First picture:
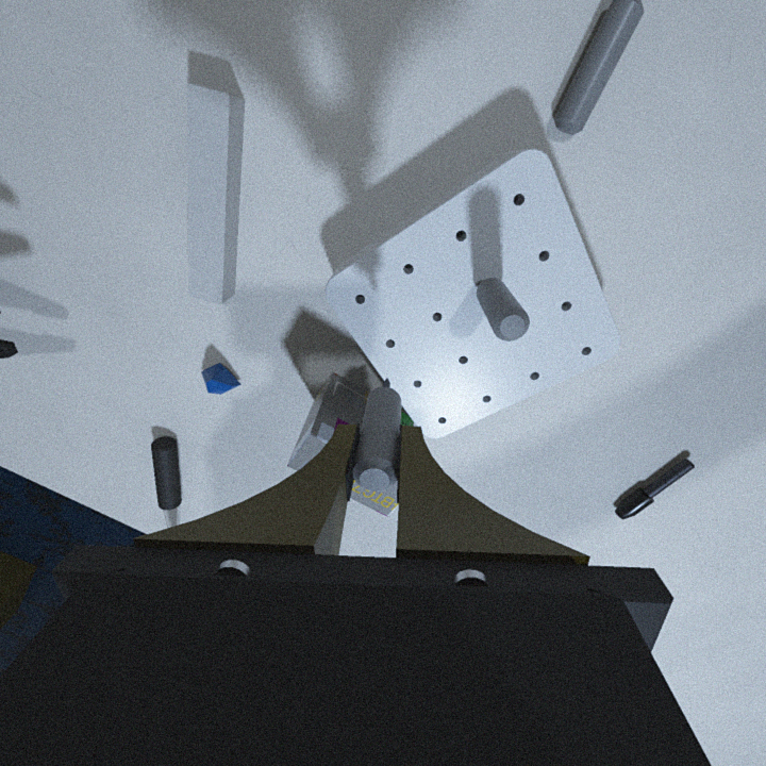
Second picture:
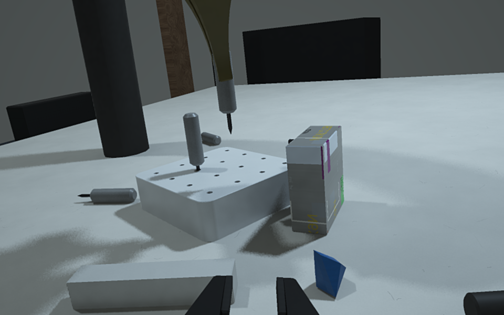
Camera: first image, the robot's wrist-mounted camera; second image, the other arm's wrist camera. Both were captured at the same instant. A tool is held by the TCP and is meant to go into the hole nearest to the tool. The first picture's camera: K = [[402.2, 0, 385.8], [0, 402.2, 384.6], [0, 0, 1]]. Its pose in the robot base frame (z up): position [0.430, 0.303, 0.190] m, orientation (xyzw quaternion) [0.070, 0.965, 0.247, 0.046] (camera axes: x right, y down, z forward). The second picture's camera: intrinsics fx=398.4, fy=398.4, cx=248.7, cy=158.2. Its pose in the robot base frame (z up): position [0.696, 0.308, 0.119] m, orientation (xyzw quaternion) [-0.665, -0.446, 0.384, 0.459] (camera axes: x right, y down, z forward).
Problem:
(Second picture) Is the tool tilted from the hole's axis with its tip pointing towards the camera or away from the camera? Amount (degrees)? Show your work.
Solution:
If it were straight, the tool would be seen about 77° from end-on
It's seen about 77° from end-on
Its back end leans 77 - 77 = 0°
=> 0°
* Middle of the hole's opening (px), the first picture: (390, 343)
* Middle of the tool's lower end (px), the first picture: (387, 378)
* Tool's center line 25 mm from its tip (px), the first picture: (382, 415)
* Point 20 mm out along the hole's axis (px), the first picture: (388, 363)
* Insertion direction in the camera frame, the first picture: [0.05, -0.48, 0.87]
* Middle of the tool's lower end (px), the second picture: (230, 134)
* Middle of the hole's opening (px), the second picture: (237, 181)
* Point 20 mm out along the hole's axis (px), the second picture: (234, 153)
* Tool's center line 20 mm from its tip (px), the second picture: (227, 104)
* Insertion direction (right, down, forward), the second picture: [0.10, 0.95, 0.28]
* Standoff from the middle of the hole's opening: 33.2 mm
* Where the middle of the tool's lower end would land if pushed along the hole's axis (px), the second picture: (236, 181)
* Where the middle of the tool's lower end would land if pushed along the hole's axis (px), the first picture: (391, 342)

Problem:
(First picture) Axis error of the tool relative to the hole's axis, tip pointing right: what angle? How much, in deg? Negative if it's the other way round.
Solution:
0
